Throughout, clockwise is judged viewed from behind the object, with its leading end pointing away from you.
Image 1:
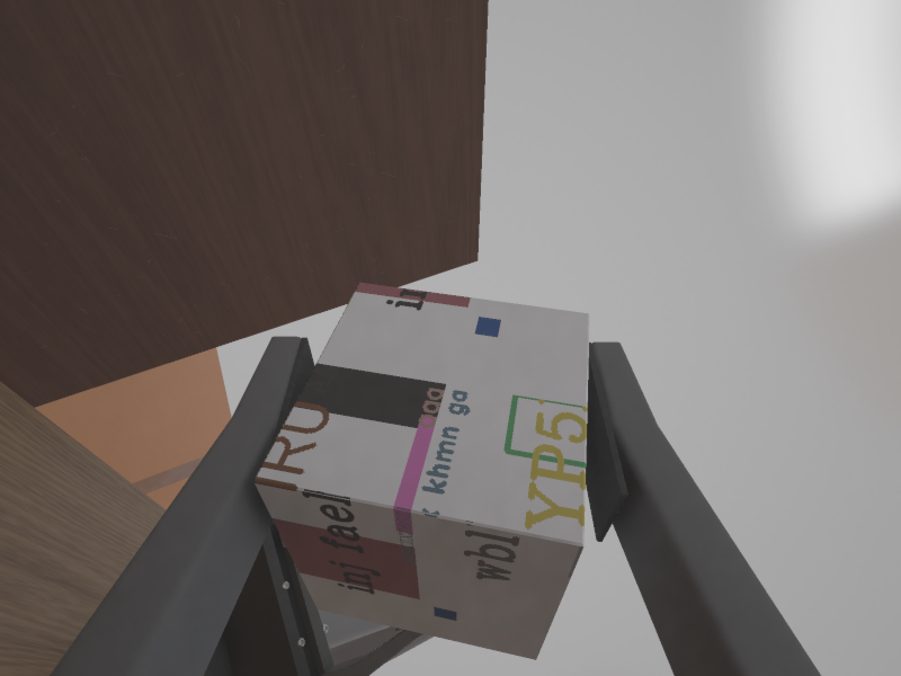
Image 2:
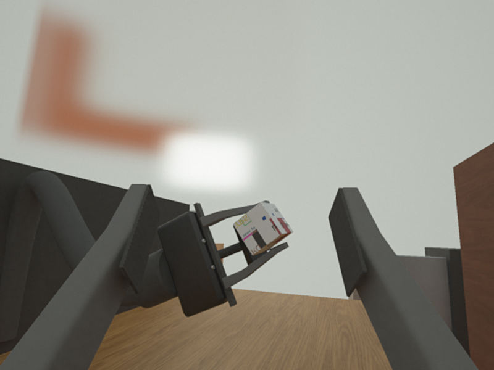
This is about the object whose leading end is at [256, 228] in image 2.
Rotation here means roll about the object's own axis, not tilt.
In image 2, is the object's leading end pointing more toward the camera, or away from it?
toward
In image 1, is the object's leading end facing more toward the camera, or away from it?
away
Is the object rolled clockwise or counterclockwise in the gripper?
clockwise
